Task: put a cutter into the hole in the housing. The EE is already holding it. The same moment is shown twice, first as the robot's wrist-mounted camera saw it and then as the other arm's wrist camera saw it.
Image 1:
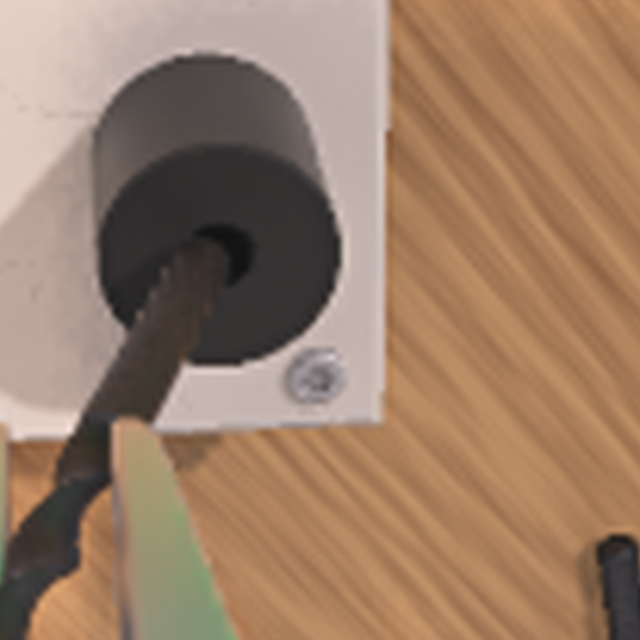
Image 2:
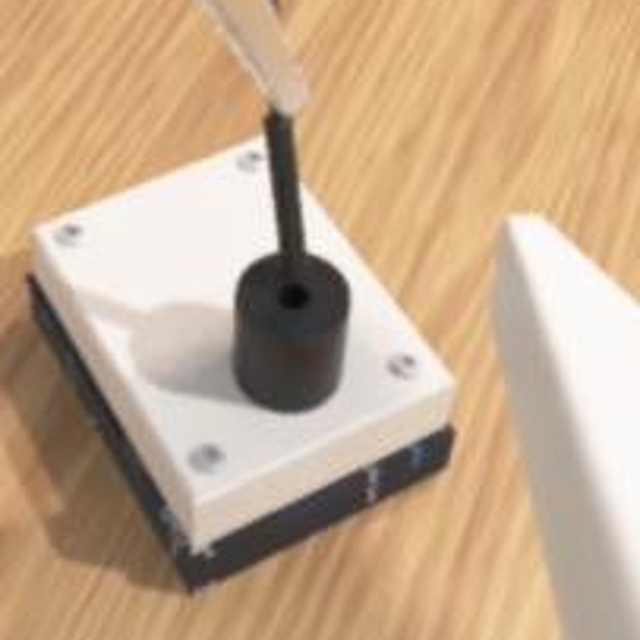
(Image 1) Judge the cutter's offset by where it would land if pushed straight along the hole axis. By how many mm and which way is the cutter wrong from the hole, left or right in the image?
1.2 mm left
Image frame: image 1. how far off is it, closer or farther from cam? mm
closer, 1.2 mm
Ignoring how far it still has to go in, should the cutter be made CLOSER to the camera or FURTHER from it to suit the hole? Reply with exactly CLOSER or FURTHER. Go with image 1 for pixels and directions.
FURTHER
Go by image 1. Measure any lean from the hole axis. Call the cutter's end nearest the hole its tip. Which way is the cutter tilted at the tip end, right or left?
Right
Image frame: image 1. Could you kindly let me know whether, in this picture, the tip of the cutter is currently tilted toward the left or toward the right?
The tip is tilted toward the right.
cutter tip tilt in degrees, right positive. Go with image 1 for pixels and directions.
16
